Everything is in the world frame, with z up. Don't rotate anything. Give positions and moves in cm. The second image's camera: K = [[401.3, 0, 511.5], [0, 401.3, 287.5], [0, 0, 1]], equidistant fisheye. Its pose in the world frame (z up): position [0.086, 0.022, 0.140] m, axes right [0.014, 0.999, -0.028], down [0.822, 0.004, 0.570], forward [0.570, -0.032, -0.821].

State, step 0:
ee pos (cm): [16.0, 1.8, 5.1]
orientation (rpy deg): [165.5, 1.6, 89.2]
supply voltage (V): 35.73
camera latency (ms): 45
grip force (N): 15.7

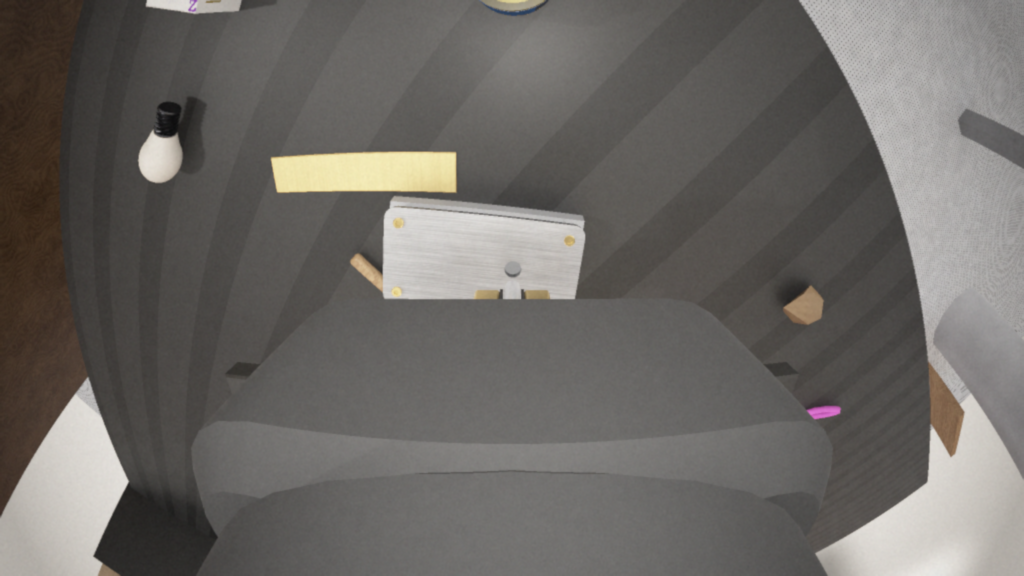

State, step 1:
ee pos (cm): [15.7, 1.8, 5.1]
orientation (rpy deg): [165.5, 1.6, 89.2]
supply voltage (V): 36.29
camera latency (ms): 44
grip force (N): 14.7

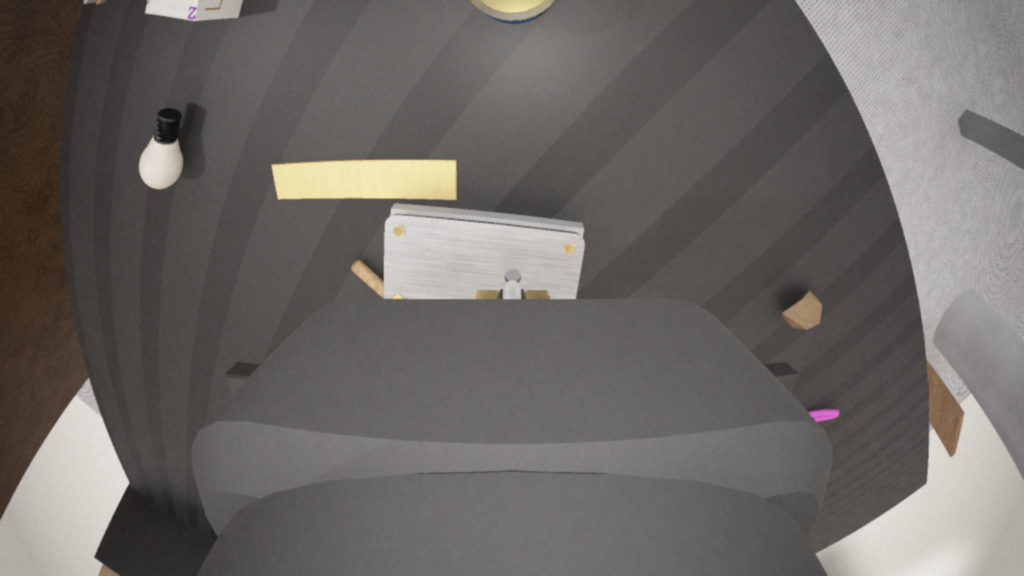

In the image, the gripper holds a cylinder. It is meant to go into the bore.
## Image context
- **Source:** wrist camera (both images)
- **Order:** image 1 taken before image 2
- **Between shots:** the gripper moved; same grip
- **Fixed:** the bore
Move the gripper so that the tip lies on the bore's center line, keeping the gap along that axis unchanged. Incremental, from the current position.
[0.0, 0.0, 0.0]

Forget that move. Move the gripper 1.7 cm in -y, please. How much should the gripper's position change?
[0.0, -1.7, 0.0]

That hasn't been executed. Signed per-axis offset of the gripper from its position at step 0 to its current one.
[-0.3, 0.0, 0.0]
